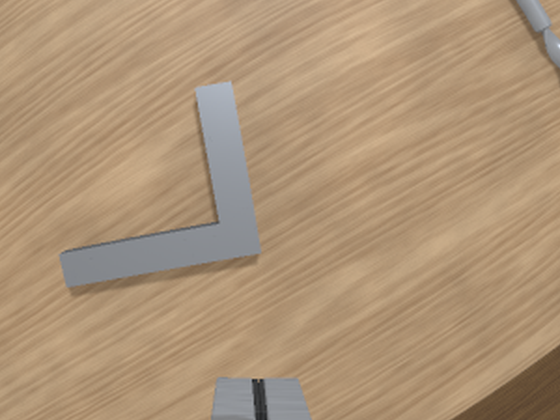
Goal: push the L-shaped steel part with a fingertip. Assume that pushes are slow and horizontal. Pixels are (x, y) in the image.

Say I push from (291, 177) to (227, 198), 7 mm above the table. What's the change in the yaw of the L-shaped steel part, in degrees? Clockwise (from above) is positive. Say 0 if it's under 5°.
0
